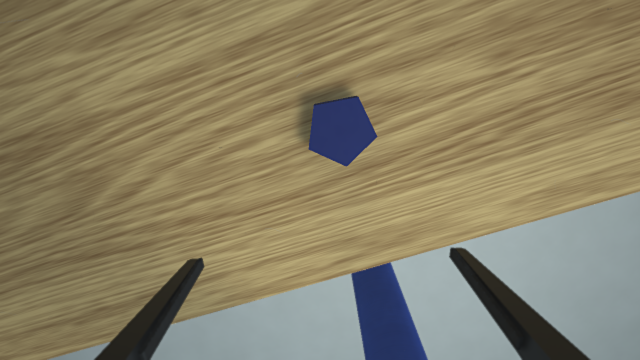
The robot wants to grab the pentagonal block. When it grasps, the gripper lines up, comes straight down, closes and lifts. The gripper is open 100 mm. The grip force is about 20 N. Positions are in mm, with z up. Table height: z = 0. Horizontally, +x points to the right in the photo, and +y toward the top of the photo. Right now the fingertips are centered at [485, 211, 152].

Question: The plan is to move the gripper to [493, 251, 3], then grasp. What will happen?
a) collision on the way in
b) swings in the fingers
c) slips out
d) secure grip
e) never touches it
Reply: d
